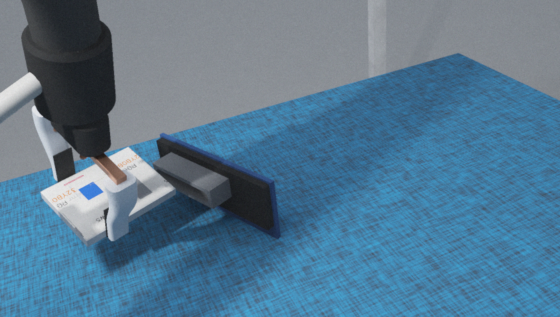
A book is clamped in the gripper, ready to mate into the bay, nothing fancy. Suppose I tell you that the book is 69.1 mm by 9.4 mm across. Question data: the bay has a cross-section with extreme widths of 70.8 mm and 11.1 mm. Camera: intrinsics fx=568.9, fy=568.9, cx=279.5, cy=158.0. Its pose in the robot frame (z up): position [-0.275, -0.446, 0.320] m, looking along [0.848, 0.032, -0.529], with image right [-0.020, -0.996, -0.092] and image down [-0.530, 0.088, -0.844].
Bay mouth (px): (181, 185)
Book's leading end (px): (151, 169)
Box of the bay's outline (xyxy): [156, 169, 208, 201]
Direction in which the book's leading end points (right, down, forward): [0.69, -0.44, 0.57]
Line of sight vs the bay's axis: 63°
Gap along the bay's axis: 0.0119 m
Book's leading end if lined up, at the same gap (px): (170, 191)
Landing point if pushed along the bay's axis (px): (161, 163)

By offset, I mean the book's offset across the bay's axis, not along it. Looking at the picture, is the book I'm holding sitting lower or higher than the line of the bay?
higher

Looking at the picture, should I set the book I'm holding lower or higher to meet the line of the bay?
lower

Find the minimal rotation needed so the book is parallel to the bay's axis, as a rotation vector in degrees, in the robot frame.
[0, 0, 3]

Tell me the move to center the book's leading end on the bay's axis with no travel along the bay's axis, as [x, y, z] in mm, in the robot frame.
[-16.1, -17.4, -14.4]

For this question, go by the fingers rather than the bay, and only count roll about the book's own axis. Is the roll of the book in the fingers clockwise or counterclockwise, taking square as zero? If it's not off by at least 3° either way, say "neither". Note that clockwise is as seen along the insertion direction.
Counterclockwise

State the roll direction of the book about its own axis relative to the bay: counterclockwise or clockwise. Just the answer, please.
Clockwise

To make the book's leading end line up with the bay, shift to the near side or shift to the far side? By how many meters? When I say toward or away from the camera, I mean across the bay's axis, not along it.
Near side, 0.0106 m

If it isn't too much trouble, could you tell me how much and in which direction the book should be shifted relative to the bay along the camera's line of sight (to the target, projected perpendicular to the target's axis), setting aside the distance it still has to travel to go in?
10.6 mm toward the camera

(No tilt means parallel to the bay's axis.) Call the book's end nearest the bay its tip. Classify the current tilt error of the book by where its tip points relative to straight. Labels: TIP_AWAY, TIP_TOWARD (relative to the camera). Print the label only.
TIP_TOWARD
